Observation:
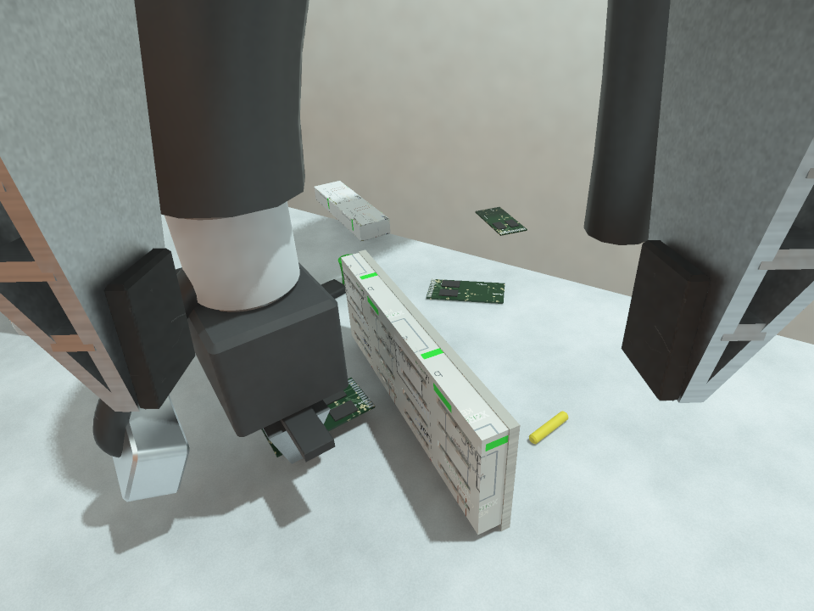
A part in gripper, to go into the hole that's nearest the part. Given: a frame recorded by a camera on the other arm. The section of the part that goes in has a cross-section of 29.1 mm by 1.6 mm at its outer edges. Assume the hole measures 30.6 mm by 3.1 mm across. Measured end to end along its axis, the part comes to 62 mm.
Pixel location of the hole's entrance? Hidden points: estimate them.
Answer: (386, 382)
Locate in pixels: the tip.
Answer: (363, 391)
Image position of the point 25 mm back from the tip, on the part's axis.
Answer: (326, 409)
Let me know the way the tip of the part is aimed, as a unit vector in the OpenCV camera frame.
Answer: [0.83, -0.35, 0.43]
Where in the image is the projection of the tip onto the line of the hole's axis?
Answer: (362, 390)
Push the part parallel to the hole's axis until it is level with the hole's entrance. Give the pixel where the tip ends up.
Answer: (387, 383)
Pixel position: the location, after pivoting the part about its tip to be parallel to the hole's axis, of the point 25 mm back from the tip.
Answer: (323, 405)
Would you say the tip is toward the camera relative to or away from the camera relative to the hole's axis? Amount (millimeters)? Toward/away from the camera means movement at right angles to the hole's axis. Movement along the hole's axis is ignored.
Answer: Unclear from this view: probably between 6 mm toward and 5 mm away. A closer look or another angle would help.
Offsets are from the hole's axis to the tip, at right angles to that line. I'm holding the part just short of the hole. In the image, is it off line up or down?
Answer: down
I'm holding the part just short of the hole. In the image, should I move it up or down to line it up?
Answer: up
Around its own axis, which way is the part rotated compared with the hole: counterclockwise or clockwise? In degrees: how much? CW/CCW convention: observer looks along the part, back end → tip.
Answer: 3° clockwise
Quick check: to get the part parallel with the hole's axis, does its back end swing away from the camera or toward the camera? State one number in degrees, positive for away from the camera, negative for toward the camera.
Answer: 6
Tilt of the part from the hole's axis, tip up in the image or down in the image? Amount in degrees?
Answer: 7° up
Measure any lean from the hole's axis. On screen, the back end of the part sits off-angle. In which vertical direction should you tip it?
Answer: Up
